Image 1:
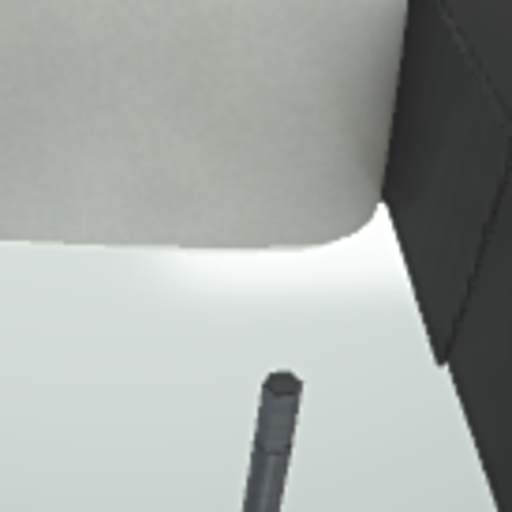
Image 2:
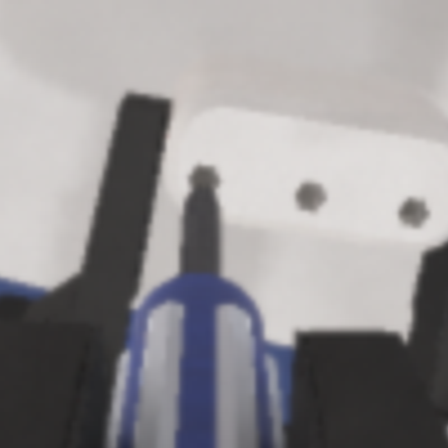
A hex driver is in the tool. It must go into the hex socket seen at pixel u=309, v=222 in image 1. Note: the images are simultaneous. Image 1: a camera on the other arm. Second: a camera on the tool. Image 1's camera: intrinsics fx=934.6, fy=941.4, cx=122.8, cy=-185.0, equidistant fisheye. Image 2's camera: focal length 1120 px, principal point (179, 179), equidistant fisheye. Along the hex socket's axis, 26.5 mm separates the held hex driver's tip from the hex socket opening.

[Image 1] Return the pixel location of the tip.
(283, 382)
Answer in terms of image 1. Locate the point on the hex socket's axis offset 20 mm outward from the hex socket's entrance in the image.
(286, 375)
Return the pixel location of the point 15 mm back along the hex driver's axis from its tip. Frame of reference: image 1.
(269, 465)
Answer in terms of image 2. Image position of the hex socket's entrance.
(204, 180)
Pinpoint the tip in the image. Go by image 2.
(202, 202)
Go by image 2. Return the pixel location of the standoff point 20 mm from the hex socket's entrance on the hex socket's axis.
(203, 226)
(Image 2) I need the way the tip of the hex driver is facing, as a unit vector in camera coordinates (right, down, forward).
[0.03, -0.31, 0.95]
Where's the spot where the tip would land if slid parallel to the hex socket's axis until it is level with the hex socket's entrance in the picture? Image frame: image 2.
(203, 143)
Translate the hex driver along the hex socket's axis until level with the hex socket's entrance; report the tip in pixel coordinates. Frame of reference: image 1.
(310, 190)
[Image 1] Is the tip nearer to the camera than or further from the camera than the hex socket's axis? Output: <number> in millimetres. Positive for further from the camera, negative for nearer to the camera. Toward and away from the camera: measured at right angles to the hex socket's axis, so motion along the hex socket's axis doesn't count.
5.7
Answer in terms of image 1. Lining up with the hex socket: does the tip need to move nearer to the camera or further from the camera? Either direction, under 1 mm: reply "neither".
nearer
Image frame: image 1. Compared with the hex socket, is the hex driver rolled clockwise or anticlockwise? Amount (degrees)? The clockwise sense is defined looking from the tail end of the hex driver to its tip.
Can't tell exactly from this view: somewhere between 17° clockwise and 15° anticlockwise. A closer look or another angle would help.
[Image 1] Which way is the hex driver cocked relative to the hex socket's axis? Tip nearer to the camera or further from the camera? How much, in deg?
0°
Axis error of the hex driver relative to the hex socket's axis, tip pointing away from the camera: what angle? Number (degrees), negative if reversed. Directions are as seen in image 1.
0
